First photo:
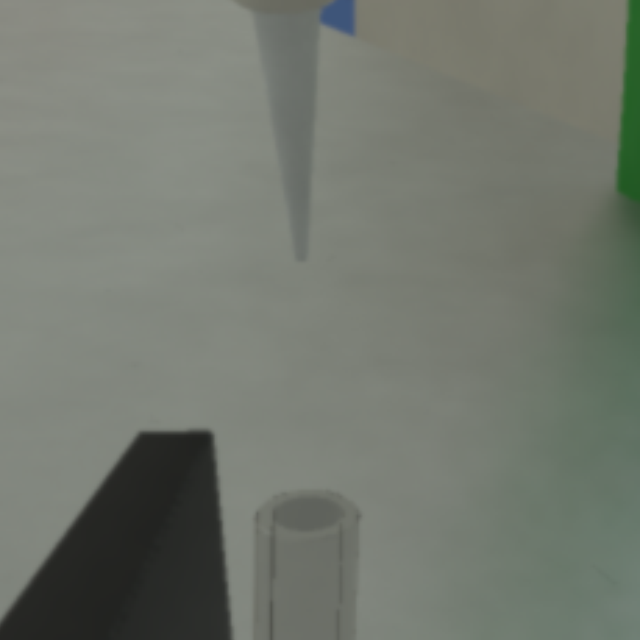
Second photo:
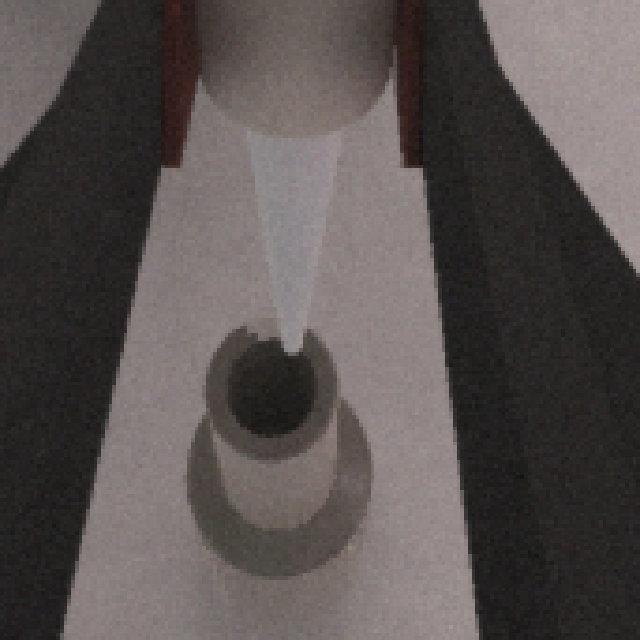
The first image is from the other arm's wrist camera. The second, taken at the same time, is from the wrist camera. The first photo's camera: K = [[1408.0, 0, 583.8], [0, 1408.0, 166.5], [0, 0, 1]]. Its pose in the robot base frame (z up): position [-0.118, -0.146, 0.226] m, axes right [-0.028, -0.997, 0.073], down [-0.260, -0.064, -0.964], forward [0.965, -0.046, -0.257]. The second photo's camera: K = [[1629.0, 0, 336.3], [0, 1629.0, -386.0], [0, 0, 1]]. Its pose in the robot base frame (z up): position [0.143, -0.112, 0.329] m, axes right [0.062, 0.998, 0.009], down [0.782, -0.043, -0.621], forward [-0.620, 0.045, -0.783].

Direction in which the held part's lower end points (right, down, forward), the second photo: [-0.02, 0.80, 0.60]
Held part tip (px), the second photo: (292, 344)
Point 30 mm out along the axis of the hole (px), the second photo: (265, 319)
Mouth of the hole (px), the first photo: (307, 513)

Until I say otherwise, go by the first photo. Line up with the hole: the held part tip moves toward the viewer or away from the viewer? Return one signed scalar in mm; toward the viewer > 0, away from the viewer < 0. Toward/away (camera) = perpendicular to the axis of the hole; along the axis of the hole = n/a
6.1

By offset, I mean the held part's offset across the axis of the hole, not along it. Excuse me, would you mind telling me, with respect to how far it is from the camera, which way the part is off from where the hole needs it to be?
Too far from the camera
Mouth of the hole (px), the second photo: (271, 387)

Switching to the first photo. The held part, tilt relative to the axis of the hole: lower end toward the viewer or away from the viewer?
Away
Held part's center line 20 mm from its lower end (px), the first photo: (294, 149)
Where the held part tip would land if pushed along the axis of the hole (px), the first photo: (296, 495)
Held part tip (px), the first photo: (301, 258)
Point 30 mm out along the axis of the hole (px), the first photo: (312, 342)
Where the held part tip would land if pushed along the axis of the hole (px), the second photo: (296, 436)
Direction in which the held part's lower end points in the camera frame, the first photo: [-0.05, 0.87, 0.50]
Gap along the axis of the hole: 41.9 mm
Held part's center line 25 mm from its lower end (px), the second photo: (293, 202)

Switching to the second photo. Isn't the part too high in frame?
No
